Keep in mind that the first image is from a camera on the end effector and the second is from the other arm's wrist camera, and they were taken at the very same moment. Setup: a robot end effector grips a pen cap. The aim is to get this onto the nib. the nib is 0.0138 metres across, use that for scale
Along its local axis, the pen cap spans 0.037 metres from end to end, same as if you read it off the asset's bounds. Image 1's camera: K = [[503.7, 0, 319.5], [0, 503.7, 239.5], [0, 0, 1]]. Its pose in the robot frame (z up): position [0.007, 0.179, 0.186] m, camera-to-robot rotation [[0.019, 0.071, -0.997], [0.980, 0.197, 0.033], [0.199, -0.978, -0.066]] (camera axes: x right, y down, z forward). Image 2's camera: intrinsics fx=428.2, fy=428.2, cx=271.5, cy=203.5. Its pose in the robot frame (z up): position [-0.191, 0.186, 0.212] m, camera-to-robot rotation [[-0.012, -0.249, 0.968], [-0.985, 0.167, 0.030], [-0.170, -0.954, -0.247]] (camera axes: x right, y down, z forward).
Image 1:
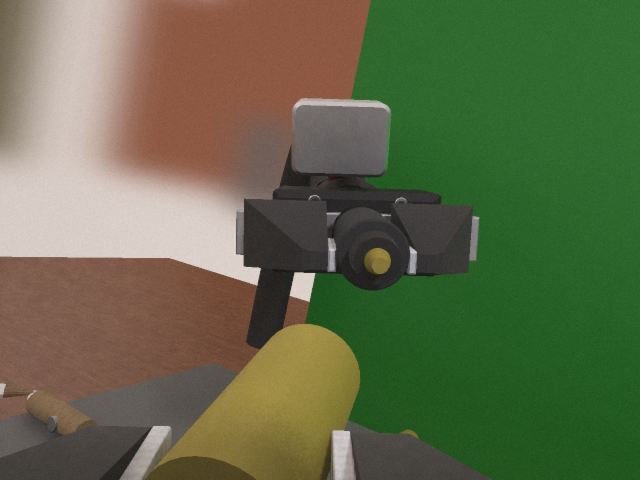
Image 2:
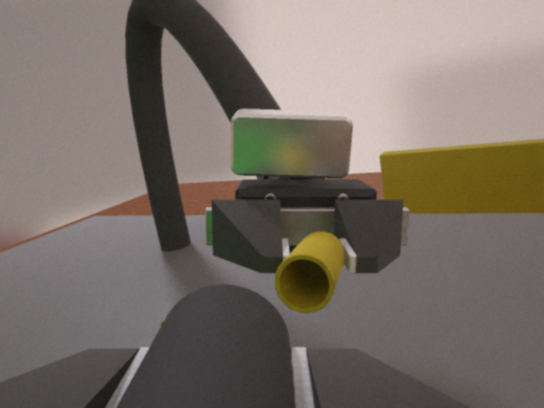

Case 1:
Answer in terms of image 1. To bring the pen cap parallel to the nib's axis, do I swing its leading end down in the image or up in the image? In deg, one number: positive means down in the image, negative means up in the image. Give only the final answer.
3

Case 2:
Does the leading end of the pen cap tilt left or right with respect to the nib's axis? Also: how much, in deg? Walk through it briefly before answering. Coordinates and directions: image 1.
Leading end at (309, 372)
20 mm back along its center line: (269, 438)
If it were straight, that would be at (307, 433)
The difference has a component of 37.6 px left
At about 7.58 px/mm, that's 37.6 / 7.58 = 5.0 mm
Its tail end leans asin(5.0 / 20) = 14° that way, so its leading end points right
So: right, 14°

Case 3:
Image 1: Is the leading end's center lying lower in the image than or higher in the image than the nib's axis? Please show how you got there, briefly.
Leading end at (309, 372), nib at (380, 265)
Gap along the axis ≈ 40.2 mm
Pushed straight on, it lands at (312, 307)
Its miss has a component of 41.6 px down in the image
Scale that way ≈ 3.94 px/mm
Offset = 41.6 / 3.94 = 10.6 mm
So: lower
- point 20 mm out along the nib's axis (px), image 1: (392, 284)
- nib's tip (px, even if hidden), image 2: (233, 305)
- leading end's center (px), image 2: (303, 284)
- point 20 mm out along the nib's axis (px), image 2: (241, 270)
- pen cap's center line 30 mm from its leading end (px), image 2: (318, 259)
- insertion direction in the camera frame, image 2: [0.00, 0.18, -0.98]
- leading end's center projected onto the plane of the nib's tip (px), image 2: (318, 358)
